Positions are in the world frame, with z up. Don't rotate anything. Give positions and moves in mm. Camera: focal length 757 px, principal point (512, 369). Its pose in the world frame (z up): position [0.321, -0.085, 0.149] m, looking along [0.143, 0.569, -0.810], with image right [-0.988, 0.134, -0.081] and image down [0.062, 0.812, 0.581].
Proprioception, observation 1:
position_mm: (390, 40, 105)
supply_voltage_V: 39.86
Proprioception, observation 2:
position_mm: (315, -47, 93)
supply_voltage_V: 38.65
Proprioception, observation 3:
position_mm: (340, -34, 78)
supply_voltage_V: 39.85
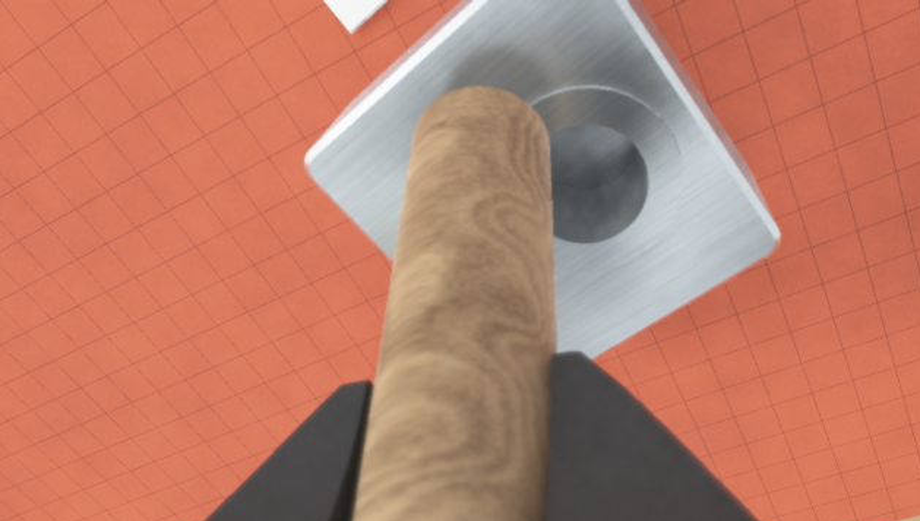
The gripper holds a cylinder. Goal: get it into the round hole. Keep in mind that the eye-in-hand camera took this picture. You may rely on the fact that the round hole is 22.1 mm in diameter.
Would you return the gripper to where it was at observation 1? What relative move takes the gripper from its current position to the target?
(50, 74, 27)
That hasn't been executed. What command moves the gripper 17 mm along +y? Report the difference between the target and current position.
(0, 17, 0)
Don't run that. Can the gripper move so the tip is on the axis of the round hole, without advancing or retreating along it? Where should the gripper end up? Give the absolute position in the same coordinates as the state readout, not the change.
(324, -22, 78)
